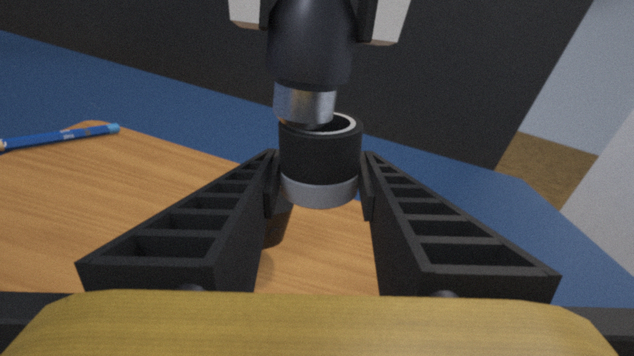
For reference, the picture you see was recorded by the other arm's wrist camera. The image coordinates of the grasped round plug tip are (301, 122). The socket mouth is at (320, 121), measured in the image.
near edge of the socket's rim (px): (321, 132)
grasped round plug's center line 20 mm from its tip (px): (310, 51)
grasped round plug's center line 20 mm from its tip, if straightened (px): (301, 51)
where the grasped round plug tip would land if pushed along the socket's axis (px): (301, 125)
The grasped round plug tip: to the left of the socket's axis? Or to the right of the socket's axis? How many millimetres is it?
5.7 mm left
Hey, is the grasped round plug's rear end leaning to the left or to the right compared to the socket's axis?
right
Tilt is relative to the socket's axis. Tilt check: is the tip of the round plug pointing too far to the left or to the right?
left
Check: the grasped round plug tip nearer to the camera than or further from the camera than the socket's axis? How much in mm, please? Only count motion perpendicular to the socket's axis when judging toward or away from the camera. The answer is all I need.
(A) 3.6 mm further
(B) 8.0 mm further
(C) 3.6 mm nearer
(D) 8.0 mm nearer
C
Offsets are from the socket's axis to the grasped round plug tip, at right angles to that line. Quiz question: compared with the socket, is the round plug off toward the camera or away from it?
Toward it
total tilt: 7 degrees
